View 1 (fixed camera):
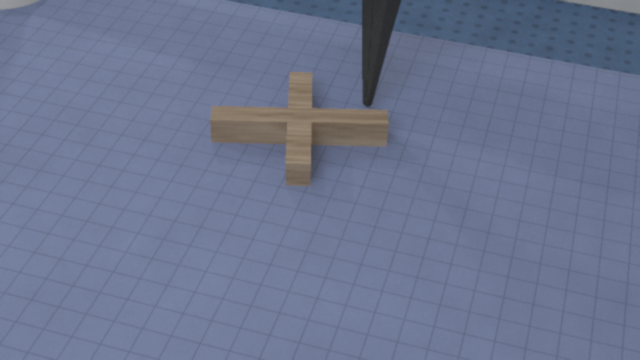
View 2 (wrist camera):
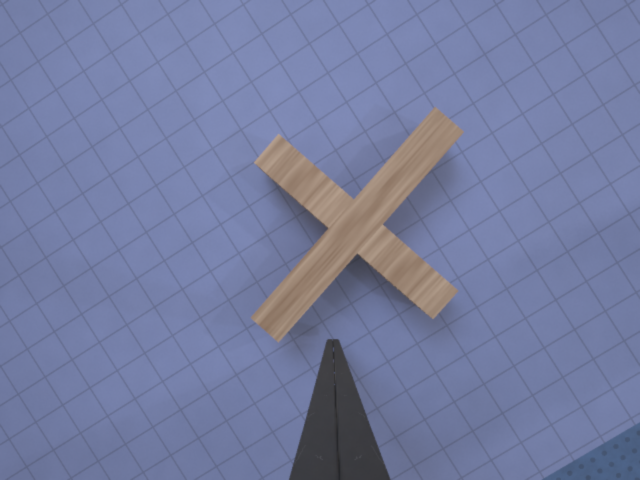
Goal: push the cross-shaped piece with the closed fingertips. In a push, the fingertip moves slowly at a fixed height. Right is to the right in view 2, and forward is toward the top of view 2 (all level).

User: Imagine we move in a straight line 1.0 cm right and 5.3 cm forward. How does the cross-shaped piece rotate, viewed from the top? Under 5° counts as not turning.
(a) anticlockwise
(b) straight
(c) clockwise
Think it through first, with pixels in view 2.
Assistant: The push goes from (332, 342) to (354, 231).
In view 2, it goes mostly up.
The center of mass is at (353, 226).
The push's line passes through the center of mass.
Pushing up, through the center of mass, slides it with almost no turn.
Answer: b

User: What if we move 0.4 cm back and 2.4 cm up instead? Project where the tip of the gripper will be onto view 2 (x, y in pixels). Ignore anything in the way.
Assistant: (334, 376)

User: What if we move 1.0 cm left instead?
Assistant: (312, 342)
